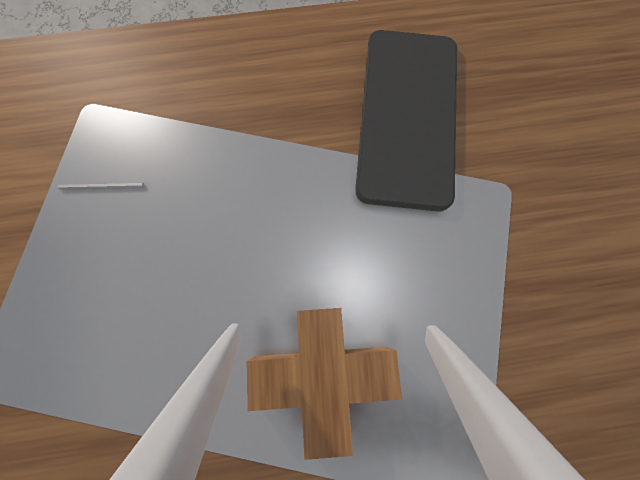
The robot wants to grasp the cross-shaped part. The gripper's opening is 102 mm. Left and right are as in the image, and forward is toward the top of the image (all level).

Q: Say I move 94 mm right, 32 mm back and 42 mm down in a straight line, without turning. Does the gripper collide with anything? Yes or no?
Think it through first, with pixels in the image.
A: Path of the gripper's tip: (333, 333) to (473, 381)
Height above the table: 50 mm to 9 mm
After 58 mm, a finger hits the cross-shaped part at (327, 367).
Answer: Yes
